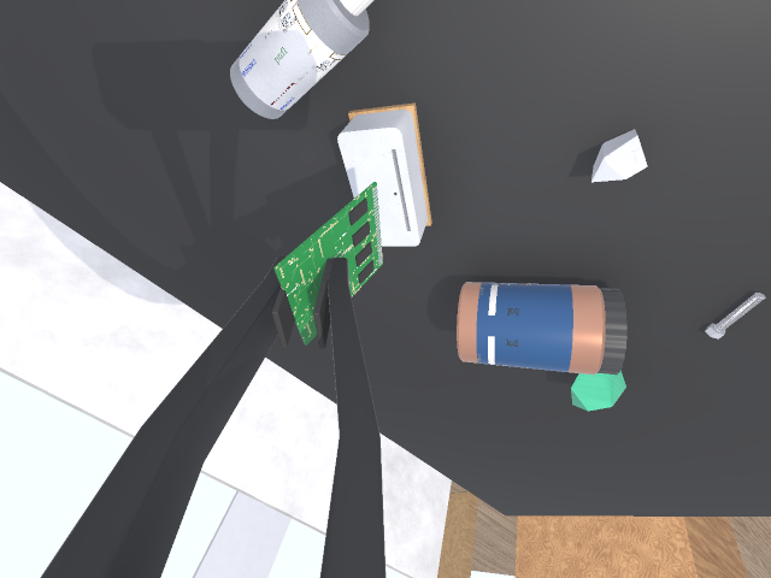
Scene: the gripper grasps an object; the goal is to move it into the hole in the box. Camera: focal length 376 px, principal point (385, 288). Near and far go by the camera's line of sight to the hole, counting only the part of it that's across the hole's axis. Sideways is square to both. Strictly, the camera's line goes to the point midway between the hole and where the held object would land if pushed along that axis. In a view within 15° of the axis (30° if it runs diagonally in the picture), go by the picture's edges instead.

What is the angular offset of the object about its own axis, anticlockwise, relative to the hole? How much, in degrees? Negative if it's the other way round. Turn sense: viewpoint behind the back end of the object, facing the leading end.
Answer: -11.3

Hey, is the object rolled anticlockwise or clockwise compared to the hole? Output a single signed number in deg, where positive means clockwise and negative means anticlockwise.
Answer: 11.3

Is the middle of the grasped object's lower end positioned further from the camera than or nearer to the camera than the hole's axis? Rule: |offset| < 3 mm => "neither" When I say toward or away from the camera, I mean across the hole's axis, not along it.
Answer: nearer

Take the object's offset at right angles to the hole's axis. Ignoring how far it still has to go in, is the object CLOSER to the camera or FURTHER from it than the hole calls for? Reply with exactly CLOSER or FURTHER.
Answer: CLOSER
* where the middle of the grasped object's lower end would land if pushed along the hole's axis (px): (400, 184)

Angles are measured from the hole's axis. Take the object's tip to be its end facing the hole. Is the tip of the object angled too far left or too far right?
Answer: Too far right

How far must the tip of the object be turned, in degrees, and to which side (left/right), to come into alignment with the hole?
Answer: 15.8 degrees, left

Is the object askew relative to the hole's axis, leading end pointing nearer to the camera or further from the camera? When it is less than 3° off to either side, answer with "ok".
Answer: nearer

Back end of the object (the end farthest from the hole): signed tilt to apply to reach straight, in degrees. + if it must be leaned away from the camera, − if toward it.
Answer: -12.0°
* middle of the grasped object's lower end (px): (379, 226)

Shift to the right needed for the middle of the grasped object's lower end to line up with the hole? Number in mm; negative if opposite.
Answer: 3.4

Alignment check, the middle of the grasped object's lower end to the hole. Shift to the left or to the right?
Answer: right
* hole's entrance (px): (401, 193)
